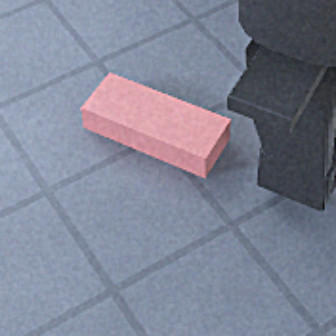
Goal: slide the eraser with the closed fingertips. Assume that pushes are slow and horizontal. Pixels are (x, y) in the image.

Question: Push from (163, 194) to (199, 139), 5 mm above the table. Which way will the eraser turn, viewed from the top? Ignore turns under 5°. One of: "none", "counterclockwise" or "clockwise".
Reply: counterclockwise
